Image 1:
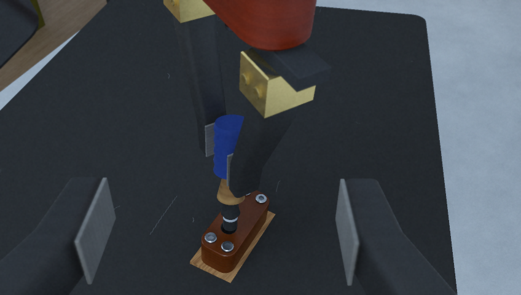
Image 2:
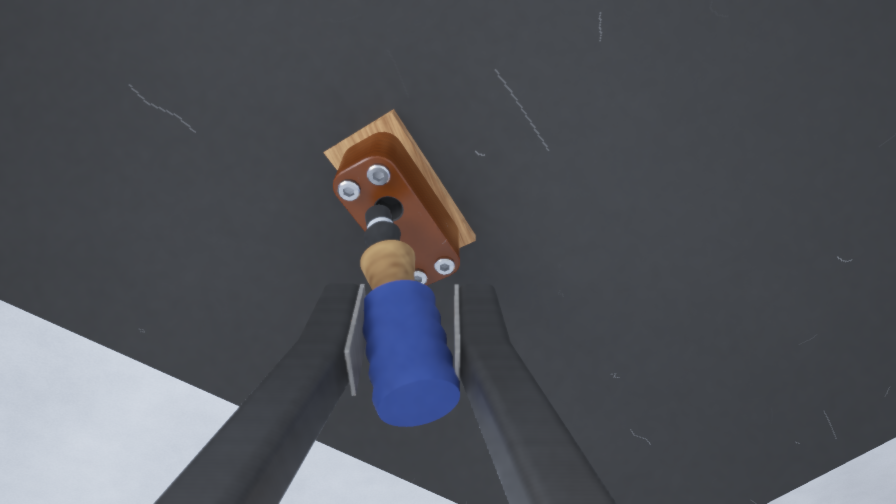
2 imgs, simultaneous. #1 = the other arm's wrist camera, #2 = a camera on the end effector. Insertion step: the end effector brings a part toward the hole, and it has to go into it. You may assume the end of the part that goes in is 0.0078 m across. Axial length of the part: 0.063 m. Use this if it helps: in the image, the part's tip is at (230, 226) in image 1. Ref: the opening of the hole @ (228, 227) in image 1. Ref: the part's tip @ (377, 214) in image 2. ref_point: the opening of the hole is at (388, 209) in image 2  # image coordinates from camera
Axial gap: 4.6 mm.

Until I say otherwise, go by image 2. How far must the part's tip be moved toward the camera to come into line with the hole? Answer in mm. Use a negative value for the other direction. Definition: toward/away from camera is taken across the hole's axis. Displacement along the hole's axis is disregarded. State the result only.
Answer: -0.3

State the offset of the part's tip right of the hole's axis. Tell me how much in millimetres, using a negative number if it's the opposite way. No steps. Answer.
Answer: -2.8

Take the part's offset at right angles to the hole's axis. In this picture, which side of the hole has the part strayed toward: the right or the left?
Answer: It has strayed toward the left.

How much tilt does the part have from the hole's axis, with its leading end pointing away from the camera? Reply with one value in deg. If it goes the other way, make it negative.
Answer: -2

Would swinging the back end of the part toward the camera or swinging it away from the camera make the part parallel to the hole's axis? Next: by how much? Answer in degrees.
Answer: Toward, 2°

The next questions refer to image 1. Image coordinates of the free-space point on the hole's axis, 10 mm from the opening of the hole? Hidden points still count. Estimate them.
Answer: (229, 216)

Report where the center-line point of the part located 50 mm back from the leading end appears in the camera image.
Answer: (232, 146)

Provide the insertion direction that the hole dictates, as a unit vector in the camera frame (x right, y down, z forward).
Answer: [-0.10, 0.70, 0.71]

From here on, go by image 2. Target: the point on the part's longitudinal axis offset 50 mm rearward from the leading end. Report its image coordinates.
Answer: (408, 351)

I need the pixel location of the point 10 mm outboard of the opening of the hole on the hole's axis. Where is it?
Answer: (385, 227)

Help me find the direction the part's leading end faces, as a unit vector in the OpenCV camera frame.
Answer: [-0.23, -0.66, 0.71]

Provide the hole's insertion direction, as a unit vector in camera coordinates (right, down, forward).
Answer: [0.00, -0.60, 0.80]

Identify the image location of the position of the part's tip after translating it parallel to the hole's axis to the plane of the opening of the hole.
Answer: (379, 206)

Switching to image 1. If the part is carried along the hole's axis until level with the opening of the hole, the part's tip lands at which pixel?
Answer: (229, 231)

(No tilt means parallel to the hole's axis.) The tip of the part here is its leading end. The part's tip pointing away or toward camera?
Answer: toward
